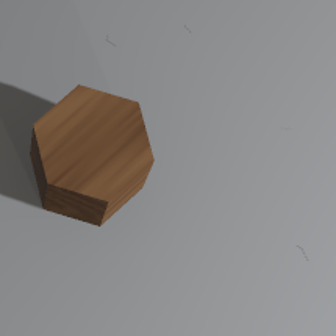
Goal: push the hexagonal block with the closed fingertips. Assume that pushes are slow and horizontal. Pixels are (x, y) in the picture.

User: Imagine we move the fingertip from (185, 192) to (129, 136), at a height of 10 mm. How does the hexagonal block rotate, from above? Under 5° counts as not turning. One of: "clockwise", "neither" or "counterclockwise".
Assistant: counterclockwise
